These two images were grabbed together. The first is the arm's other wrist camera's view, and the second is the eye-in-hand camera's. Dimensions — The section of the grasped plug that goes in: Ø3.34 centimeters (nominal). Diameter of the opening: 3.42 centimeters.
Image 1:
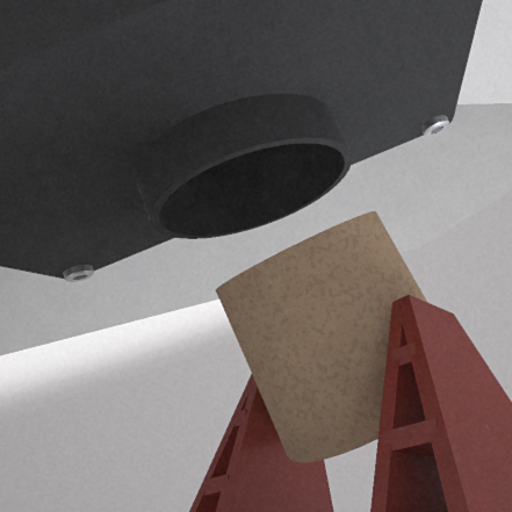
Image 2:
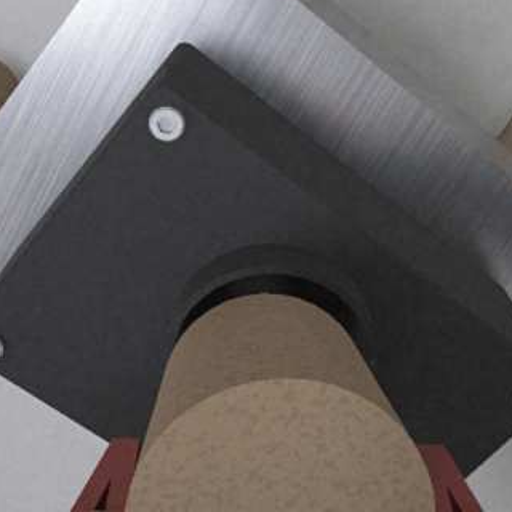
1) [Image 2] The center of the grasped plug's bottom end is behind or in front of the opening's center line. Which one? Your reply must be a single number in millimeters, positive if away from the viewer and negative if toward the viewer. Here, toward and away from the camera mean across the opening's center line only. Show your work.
Image 2: leading end at (264, 391), opening at (271, 360)
Image 1: leading end at (297, 251), opening at (256, 194)
Let g be the gap along the axis, d the offset away from image 2's camera, and s the offset to the right in image 2
s ≈ -1.2 mm
In image 2 it looks 4.5 mm out along the axis: 0.59 g + 0.81 d + 0.01 s = 4.5
In image 1 it looks 11.8 mm out along the axis: 0.93 g - 0.24 d + 0.27 s = 11.8
Solving: g = 12.2 mm, d = -3.3 mm
So: -3.3
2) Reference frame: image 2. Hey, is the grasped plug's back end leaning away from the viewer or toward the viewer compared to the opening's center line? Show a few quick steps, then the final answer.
If it were straight, the grasped plug would be seen about 38° from end-on
It's seen about 28° from end-on
Its back end leans 38 - 28 = 10° toward the viewer, so its leading end points away from the viewer
So: Toward
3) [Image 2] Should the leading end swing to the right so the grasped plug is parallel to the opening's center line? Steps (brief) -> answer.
Leading end at (264, 391)
20 mm back along its center line: (274, 467)
If it were straight, that would be at (265, 492)
The difference has a component of 8.8 px to the right
At about 7.75 px/mm, that's 8.8 / 7.75 = 1.1 mm
Its back end leans asin(1.1 / 20) = 3° that way, so its leading end points to the left
So: Yes
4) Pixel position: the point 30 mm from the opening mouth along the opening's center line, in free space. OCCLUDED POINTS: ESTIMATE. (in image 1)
(316, 351)
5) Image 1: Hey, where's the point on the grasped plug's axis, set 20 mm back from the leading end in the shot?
(347, 350)
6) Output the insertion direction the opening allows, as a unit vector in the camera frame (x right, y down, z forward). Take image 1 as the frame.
[-0.37, -0.92, 0.14]
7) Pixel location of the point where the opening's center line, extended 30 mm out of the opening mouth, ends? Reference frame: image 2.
(274, 499)
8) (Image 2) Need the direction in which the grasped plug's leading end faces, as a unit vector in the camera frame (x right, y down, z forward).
[-0.06, -0.12, 0.99]
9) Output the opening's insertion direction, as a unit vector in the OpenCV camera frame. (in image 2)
[-0.01, -0.31, 0.95]
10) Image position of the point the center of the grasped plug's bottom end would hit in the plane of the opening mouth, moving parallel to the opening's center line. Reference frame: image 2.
(264, 344)
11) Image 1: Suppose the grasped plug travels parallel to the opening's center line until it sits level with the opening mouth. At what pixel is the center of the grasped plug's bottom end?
(273, 191)
